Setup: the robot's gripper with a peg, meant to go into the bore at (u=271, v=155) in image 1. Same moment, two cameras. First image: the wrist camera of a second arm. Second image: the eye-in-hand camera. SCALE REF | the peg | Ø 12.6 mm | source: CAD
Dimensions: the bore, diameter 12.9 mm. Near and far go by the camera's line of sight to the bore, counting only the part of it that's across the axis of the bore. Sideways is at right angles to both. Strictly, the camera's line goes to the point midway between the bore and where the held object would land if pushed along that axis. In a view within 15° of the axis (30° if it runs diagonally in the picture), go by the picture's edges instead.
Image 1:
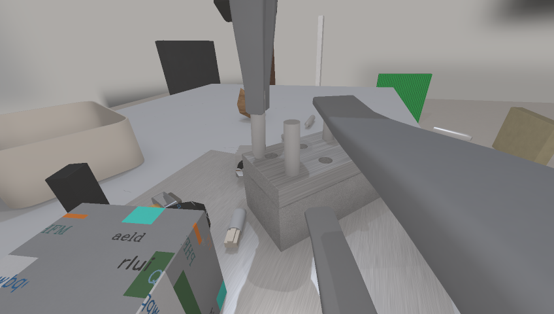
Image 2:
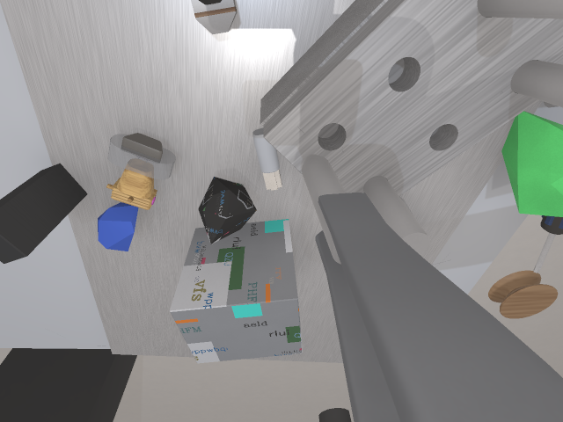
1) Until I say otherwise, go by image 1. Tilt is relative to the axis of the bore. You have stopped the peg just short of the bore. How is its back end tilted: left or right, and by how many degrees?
Right, 3°

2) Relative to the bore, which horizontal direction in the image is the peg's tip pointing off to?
Left

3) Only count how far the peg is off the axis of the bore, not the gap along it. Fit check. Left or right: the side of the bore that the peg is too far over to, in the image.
Left

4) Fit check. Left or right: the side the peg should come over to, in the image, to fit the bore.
Right

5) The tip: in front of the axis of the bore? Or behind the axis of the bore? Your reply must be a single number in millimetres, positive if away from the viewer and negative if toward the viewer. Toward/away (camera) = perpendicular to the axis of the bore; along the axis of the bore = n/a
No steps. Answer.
-7

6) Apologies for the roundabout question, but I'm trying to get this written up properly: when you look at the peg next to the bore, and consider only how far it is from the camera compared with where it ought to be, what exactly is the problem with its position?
It's too close to the camera
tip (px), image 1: (259, 156)
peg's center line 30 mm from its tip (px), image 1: (258, 126)
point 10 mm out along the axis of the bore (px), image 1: (270, 146)
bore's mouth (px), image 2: (332, 137)
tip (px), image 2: (312, 161)
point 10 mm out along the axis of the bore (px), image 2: (336, 145)
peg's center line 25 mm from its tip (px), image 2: (325, 188)
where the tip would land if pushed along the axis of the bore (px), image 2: (311, 158)
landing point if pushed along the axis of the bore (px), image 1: (259, 160)

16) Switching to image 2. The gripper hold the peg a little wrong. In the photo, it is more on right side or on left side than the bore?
Left side

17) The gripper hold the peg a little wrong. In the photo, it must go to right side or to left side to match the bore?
Right side

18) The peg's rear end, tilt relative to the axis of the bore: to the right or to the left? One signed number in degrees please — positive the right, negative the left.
3

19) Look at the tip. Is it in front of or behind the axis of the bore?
behind

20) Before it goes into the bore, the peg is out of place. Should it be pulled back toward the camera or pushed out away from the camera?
Pulled back
